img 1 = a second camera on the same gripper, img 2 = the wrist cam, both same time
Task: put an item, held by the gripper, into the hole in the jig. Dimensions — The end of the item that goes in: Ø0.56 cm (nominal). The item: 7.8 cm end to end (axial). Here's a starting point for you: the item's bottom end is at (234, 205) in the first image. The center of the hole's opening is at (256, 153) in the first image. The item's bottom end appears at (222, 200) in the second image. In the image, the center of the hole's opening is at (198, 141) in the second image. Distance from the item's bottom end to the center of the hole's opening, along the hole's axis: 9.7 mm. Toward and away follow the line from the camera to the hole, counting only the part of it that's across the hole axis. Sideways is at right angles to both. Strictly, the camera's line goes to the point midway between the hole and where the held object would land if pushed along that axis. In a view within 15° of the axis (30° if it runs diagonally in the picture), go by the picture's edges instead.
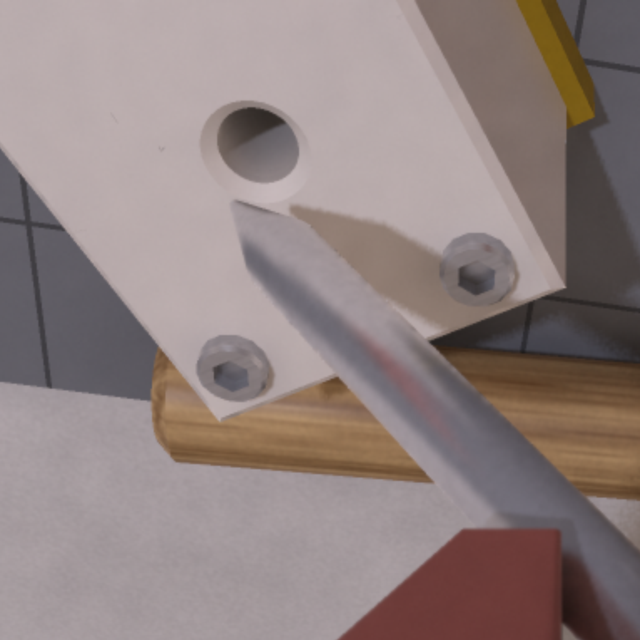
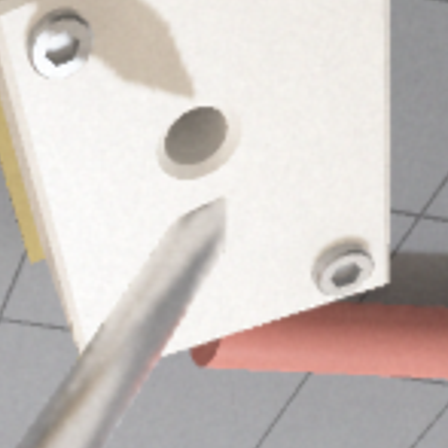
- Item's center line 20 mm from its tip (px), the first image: (361, 337)
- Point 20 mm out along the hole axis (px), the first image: (212, 302)
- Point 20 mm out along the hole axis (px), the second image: (263, 245)
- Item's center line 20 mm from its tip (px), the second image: (154, 303)
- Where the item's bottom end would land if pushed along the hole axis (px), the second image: (194, 152)
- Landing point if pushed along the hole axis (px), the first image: (254, 138)
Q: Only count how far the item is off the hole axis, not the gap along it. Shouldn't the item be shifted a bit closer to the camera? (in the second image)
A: Yes
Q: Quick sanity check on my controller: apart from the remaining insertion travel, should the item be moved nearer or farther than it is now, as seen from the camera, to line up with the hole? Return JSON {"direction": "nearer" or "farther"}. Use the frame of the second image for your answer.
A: {"direction": "nearer"}
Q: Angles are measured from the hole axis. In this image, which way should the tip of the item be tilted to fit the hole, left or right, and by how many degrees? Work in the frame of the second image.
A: Left, 25 degrees
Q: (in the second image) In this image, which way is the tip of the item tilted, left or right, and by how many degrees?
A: Right, 25 degrees
